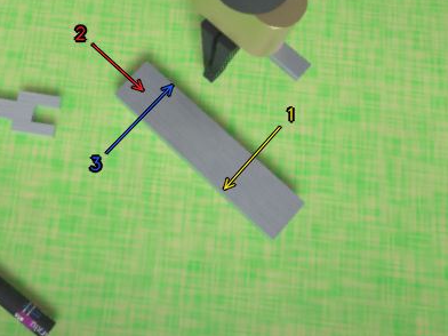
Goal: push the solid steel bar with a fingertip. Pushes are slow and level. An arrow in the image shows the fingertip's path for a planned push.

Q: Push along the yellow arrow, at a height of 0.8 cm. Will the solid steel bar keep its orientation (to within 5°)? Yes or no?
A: No
